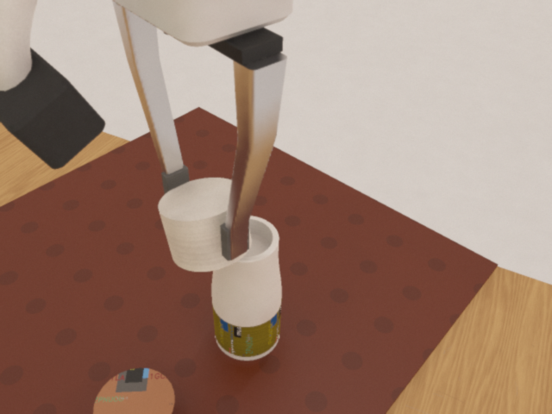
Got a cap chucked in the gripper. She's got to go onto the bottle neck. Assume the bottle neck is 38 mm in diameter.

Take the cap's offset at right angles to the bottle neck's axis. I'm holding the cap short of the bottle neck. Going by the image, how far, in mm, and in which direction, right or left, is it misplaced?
19.0 mm, left
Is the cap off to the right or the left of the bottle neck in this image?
The left
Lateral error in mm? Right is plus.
-19.0 mm
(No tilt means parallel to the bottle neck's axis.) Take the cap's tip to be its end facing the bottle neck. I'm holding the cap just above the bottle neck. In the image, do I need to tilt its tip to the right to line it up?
No
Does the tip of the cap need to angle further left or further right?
Further left
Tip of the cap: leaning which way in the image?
Right
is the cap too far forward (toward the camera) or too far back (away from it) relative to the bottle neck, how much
too far forward, 12.9 mm
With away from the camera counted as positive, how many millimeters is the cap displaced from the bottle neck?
-12.9 mm
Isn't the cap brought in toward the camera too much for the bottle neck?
Yes
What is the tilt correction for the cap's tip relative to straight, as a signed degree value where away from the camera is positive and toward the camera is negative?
+11°
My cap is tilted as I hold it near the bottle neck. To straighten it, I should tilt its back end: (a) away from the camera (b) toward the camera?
b
